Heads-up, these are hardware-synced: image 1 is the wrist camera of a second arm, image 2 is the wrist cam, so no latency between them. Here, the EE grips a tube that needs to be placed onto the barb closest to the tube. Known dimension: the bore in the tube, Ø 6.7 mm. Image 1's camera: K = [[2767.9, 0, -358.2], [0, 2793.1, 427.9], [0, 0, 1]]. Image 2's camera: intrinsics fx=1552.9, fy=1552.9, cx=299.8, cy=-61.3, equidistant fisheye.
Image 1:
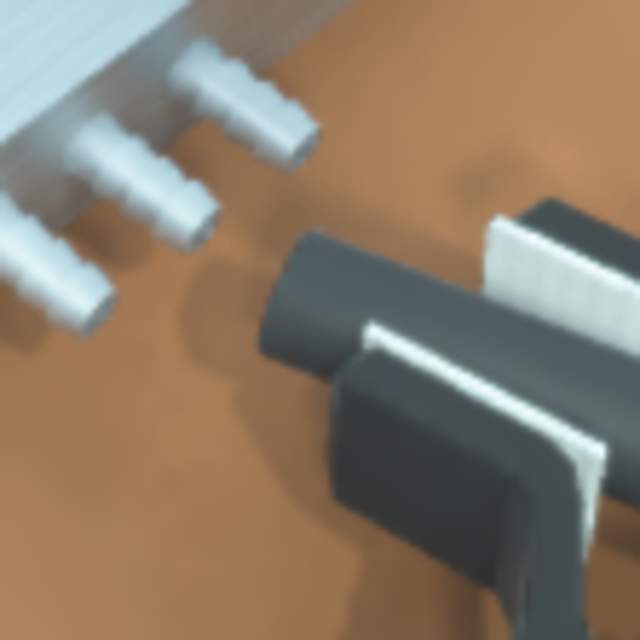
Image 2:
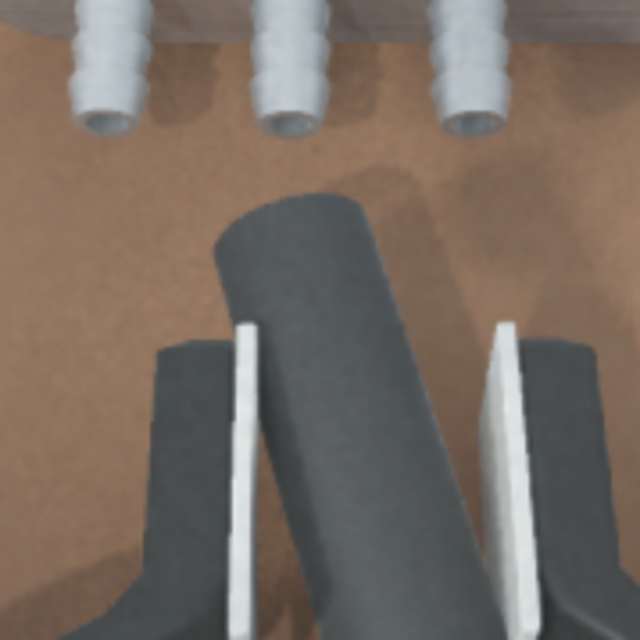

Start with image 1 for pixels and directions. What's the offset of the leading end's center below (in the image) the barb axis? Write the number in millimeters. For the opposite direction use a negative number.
0
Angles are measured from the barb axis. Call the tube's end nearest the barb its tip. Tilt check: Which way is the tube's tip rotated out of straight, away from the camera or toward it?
The tip is rotated 6° toward the camera.
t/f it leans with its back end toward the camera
false
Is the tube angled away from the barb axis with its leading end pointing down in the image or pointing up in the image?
Down
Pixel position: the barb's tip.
(203, 231)
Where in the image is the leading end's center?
(283, 291)
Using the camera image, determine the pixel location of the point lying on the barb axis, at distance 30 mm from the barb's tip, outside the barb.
(481, 444)
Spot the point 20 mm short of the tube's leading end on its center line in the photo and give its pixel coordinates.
(508, 381)
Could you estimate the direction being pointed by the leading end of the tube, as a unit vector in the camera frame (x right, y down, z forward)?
[-0.85, -0.39, 0.35]
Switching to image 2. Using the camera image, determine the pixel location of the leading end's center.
(289, 233)
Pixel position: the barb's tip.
(289, 125)
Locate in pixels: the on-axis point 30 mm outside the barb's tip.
(286, 518)
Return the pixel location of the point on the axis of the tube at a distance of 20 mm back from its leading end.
(366, 484)
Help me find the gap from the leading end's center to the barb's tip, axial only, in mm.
9
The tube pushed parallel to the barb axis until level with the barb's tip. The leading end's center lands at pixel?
(289, 124)
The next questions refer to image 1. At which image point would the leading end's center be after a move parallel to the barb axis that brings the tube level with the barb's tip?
(204, 230)
